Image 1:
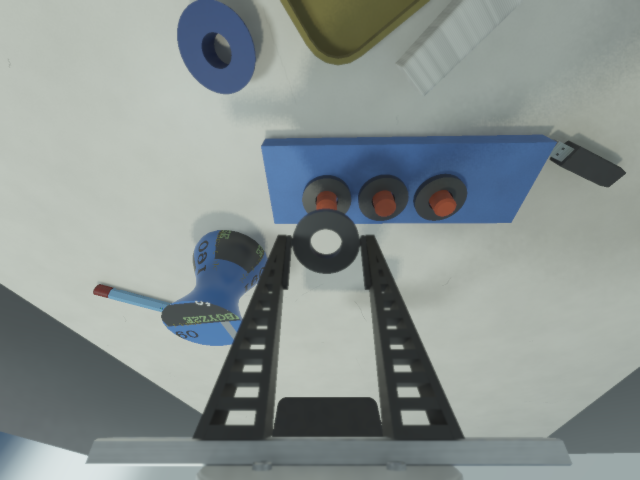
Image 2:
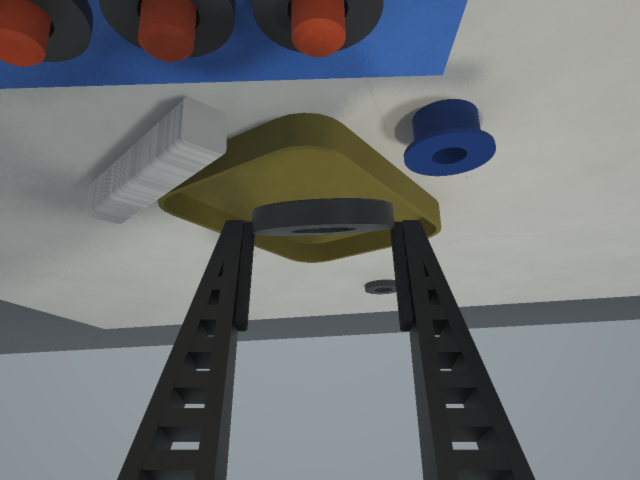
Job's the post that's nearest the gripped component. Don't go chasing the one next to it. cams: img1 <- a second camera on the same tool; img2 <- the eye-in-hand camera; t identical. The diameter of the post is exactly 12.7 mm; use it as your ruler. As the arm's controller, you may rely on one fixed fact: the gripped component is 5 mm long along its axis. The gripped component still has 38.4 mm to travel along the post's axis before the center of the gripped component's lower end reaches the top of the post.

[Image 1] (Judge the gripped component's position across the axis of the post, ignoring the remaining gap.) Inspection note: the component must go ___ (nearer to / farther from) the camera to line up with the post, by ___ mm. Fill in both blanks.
Farther from, 8 mm
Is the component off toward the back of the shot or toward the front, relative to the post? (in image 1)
Toward the front
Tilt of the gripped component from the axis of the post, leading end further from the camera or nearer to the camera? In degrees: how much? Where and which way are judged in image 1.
further, 16°
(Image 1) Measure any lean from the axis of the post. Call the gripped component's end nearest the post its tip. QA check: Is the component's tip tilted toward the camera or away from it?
The tip is tilted 16° away from the camera.
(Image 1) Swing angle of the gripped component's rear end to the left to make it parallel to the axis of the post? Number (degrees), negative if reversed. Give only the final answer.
-1
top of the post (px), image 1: [326, 209]
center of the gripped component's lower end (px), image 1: [326, 240]
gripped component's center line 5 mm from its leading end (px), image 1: [325, 244]
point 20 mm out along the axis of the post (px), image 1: [326, 229]
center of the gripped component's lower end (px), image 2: [322, 207]
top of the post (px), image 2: [318, 43]
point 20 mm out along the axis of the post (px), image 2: [320, 117]
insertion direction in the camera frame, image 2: [-0.02, -0.94, 0.33]
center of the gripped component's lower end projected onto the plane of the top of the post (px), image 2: [318, 64]
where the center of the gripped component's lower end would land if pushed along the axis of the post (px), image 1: [326, 198]
